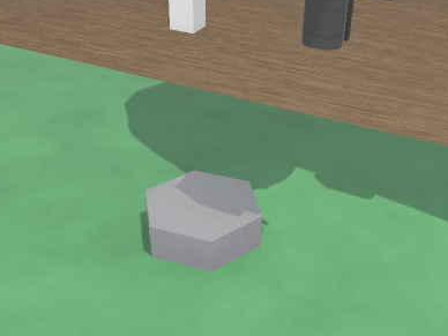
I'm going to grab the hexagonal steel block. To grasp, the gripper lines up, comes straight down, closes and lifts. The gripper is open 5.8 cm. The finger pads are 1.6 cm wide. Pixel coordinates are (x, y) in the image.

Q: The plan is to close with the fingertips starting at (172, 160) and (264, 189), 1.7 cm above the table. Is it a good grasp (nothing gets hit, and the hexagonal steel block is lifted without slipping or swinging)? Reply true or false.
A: false
